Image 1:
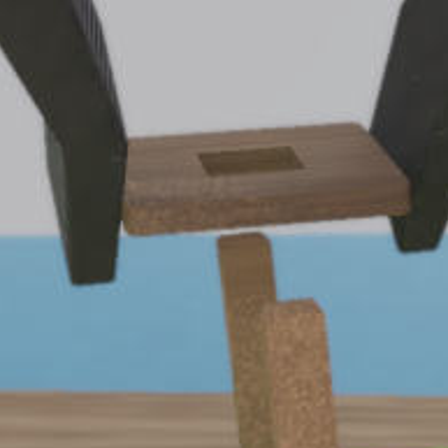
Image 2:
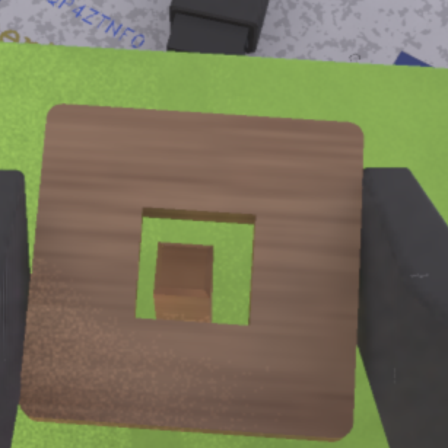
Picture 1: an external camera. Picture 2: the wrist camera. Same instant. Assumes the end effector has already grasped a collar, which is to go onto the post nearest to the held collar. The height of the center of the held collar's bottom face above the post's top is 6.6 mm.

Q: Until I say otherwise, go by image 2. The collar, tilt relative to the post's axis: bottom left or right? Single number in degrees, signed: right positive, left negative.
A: -1

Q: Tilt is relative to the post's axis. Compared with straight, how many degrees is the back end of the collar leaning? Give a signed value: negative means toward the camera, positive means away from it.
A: -6°

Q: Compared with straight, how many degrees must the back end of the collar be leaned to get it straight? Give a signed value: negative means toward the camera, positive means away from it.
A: +6°

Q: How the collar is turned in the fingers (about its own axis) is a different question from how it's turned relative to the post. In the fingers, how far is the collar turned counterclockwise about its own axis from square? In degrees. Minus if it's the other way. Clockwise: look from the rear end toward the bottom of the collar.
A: -5

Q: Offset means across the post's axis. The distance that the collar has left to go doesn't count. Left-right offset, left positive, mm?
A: -1 mm

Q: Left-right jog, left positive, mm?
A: 1 mm

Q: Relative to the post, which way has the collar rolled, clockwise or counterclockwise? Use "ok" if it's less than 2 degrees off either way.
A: ok

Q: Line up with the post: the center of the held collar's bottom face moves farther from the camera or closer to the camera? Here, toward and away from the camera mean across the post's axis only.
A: farther

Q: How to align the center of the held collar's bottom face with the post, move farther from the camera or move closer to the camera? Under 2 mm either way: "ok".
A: farther
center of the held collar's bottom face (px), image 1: [252, 190]
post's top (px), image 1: [242, 235]
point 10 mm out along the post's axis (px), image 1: [234, 164]
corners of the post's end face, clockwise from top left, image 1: [220, 234], [259, 230], [264, 237], [224, 241]
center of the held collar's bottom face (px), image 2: [194, 274]
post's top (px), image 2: [183, 267]
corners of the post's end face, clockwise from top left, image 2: [163, 245], [207, 248], [204, 289], [159, 286]
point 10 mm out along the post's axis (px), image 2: [182, 236]
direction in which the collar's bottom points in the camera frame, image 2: [0.00, 0.22, 0.98]
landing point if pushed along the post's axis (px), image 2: [195, 293]
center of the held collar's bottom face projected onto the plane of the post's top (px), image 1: [257, 238]
